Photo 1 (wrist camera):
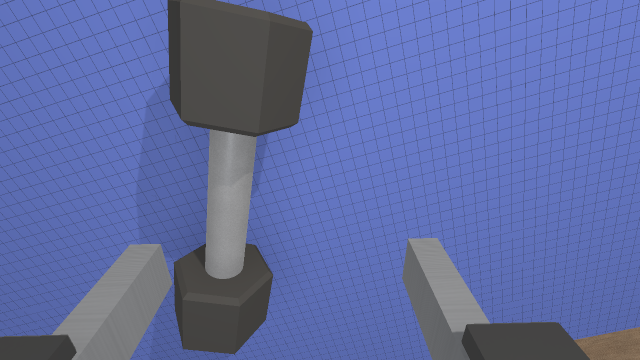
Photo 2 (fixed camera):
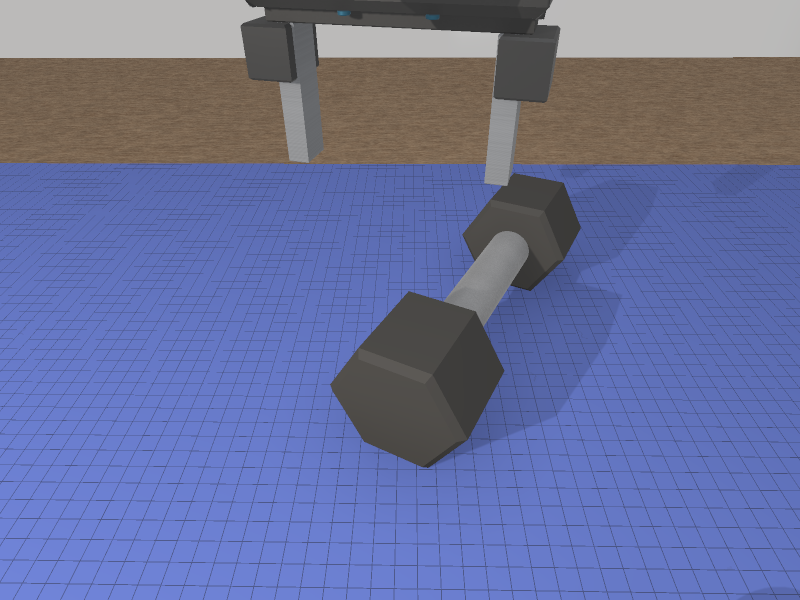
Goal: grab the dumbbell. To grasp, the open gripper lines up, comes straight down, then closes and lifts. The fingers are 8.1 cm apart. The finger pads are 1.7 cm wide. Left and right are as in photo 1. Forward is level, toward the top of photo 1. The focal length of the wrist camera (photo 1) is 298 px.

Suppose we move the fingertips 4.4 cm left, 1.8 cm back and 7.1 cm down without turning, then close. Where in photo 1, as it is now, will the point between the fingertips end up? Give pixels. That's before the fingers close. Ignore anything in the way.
[221, 203]

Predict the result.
It slips out of the fingers as they lift.
